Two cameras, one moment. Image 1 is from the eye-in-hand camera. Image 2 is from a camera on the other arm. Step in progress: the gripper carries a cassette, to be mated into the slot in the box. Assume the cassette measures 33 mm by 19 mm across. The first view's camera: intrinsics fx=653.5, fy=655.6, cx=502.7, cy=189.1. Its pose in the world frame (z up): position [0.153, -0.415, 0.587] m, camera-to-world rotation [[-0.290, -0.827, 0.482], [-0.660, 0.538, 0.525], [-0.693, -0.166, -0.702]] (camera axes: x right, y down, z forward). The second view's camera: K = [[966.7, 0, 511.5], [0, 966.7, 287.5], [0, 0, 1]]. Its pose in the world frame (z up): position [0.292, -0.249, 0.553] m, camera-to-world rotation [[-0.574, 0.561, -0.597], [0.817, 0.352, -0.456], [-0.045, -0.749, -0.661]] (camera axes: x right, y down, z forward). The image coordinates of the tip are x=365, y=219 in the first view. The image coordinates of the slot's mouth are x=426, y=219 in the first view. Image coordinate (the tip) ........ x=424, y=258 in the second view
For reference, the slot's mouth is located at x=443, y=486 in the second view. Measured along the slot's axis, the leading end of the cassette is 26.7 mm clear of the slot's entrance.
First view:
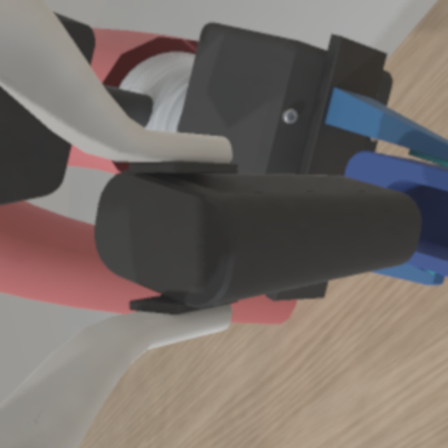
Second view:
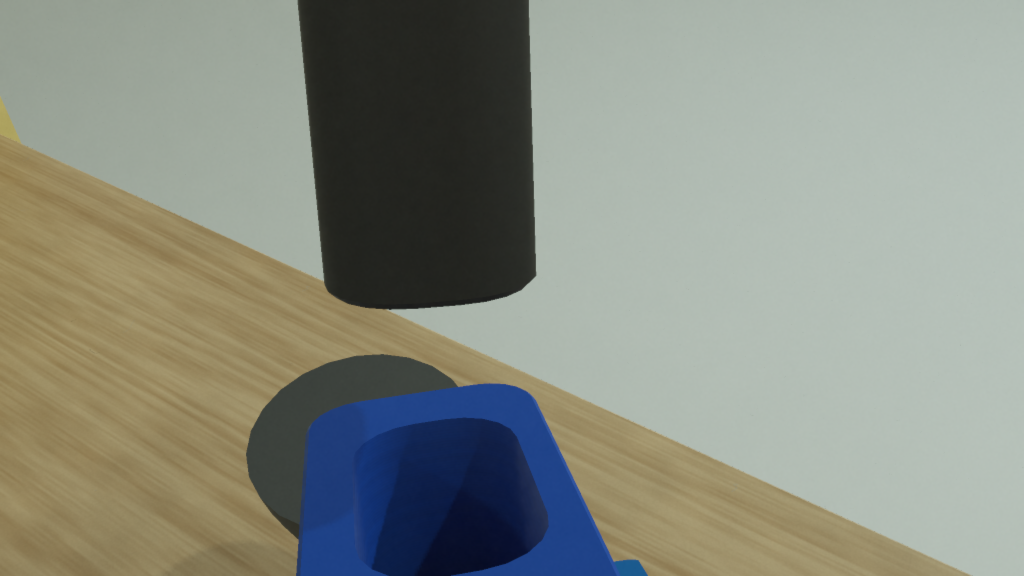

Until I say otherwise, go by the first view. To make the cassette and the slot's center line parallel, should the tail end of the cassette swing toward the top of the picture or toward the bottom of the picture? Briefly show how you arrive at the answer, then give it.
Tip at x=365, y=219
50 mm back along its center line: x=210, y=233
If it were straight, that would be at x=211, y=218
The difference has a component of 14.5 px toward the bottom of the picture
At about 5.42 px/mm, that's 14.5 / 5.42 = 2.7 mm
Its tail end leans asin(2.7 / 50) = 3° that way, so its tip points toward the top of the picture
Answer: Up
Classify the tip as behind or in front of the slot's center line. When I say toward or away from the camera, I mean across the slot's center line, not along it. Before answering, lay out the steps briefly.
The first view: tip at x=365, y=219, slot at x=426, y=219
The second view: tip at x=424, y=258, slot at x=443, y=486
Let g be the gap along the axis, d the offset away from the first view's camera, and s the offset downward in the first view
s ≈ 0.1 mm
In the first view it looks 15.3 mm out along the axis: 0.48 g + 0.88 d = 15.3
In the second view it looks 22.1 mm out along the axis: 0.87 g - 0.47 d + 0.13 s = 22.1
Solving: g = 26.9 mm, d = 2.7 mm
Answer: Behind
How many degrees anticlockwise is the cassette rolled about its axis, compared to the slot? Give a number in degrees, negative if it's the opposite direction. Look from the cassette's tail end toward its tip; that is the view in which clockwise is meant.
-1
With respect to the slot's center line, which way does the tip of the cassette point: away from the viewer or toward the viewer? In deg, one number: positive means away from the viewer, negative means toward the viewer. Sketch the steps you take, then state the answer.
If it were straight, the cassette would be seen about 34° from end-on
It's seen about 34° from end-on
Its tail end leans 34 - 34 = 0°
Answer: 0
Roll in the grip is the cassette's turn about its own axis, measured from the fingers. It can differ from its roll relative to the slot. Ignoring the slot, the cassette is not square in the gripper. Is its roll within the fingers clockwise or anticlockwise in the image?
Clockwise
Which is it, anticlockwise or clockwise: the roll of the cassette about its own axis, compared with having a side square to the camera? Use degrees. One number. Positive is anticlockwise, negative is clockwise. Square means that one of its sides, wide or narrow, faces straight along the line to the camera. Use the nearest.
-19
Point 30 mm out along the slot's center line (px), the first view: x=367, y=219
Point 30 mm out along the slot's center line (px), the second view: x=411, y=221
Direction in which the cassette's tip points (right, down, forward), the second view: [0.03, 0.96, 0.29]
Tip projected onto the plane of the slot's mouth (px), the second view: x=452, y=497
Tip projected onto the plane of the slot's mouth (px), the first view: x=417, y=220
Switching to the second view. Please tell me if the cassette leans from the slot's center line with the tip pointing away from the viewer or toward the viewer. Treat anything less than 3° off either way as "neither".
neither
